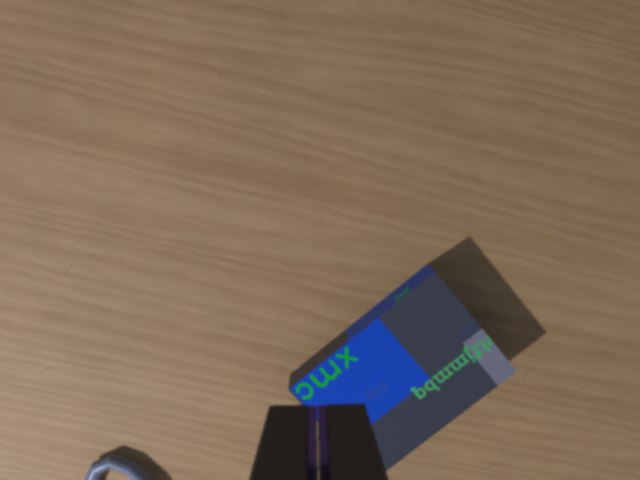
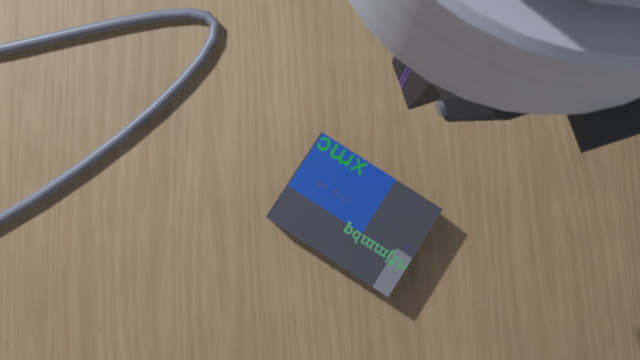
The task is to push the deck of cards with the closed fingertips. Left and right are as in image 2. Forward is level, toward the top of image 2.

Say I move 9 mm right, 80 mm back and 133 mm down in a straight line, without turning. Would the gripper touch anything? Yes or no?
Yes
